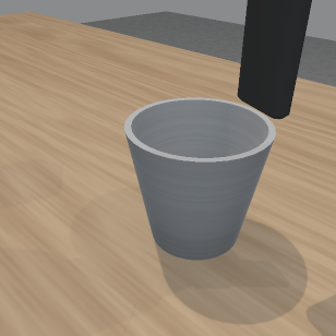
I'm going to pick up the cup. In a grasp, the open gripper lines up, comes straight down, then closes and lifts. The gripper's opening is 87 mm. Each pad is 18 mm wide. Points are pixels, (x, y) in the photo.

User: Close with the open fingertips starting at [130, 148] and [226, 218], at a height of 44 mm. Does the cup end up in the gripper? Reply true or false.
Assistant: true
